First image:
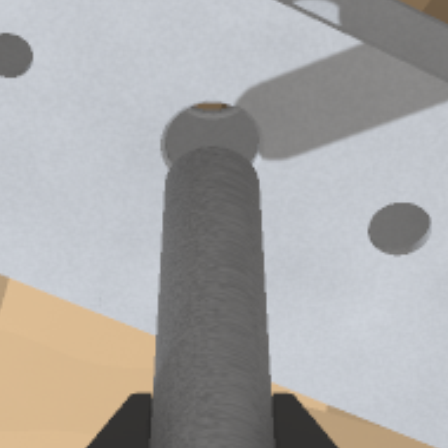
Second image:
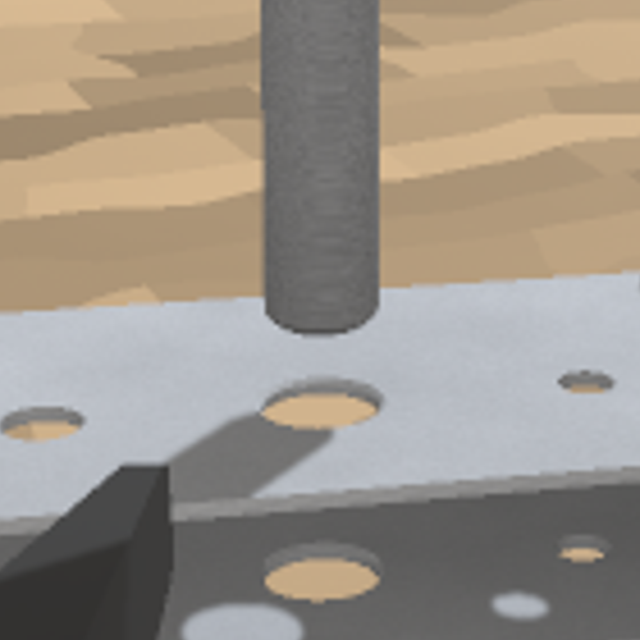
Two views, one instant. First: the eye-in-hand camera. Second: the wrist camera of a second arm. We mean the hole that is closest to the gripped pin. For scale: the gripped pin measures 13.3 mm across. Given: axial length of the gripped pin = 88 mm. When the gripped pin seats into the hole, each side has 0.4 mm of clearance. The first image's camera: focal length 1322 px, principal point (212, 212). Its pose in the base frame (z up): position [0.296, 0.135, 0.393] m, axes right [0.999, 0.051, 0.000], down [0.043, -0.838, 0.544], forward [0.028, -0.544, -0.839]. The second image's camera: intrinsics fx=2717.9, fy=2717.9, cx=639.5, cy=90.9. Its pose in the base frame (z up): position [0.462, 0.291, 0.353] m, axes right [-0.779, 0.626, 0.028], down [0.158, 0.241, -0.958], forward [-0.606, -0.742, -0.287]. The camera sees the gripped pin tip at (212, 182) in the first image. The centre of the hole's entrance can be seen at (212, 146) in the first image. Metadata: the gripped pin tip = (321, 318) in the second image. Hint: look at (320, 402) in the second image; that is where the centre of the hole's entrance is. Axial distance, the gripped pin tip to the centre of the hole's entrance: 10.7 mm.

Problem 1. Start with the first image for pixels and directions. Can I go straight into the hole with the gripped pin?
Yes. It's lined up and straight, so guide it straight in.
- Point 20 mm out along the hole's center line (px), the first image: (212, 220)
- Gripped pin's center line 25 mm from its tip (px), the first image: (212, 287)
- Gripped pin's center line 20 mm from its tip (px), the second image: (320, 157)
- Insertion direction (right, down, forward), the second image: [-0.03, 0.96, 0.29]
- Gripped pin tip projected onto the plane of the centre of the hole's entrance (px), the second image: (321, 402)
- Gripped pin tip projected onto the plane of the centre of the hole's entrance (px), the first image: (212, 144)
